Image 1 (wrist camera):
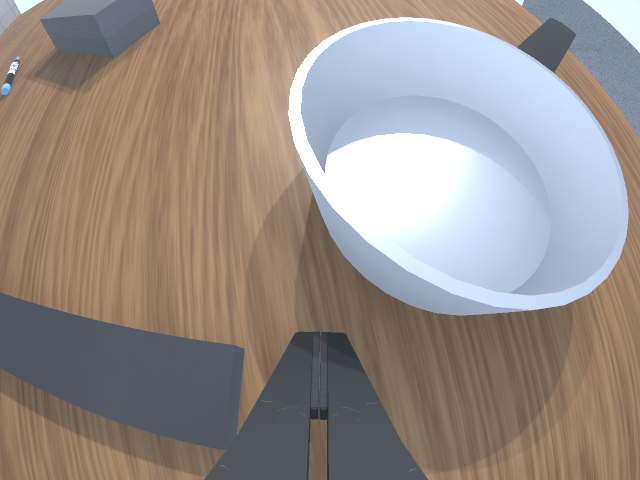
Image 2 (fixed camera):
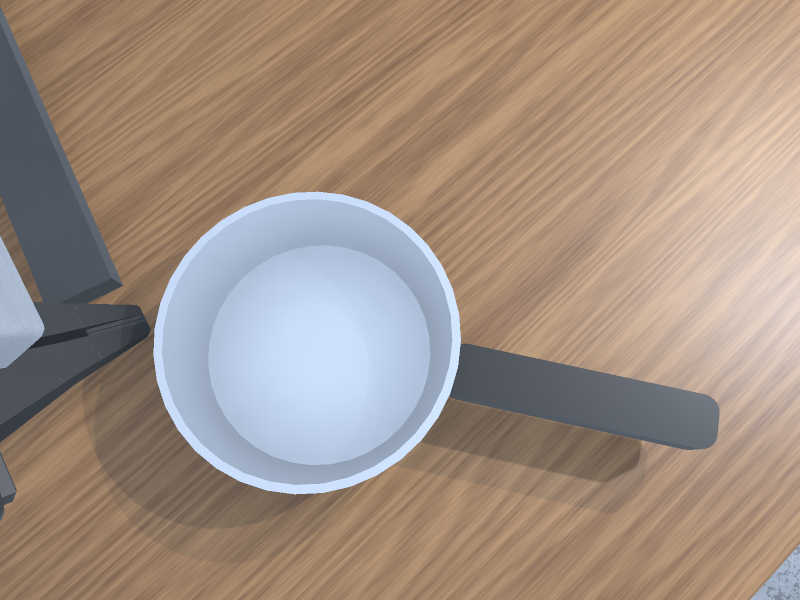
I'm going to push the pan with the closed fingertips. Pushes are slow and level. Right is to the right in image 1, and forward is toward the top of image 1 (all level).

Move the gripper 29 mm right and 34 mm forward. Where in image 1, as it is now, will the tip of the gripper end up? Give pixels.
(406, 234)

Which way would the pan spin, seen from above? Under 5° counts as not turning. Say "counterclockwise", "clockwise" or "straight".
straight
